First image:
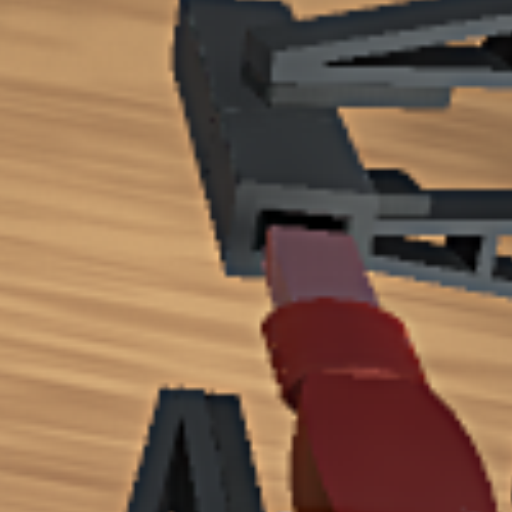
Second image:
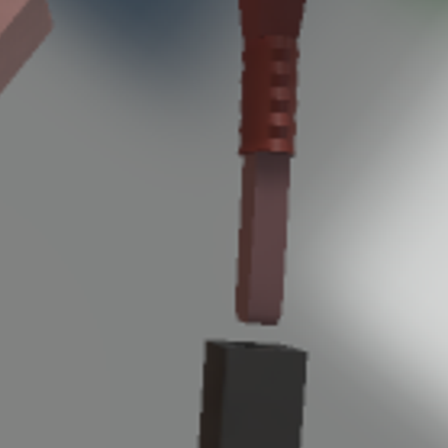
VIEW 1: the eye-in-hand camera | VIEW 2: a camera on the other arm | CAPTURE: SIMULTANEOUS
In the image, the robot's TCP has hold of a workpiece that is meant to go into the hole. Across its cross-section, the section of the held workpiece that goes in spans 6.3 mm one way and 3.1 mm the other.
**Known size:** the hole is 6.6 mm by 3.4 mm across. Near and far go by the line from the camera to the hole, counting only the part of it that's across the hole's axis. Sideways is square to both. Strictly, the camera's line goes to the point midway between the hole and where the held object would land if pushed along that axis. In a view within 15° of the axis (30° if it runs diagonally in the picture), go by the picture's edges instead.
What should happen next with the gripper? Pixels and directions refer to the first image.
It's lined up and straight, so guide it straight in.
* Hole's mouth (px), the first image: (301, 236)
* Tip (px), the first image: (304, 245)
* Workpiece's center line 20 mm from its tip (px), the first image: (345, 362)
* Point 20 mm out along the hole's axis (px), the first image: (340, 352)
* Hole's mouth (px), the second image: (254, 345)
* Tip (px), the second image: (256, 323)
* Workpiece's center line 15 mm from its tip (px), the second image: (266, 159)
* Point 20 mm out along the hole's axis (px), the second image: (265, 126)
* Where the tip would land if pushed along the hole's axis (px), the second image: (255, 345)
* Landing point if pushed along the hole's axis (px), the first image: (301, 235)
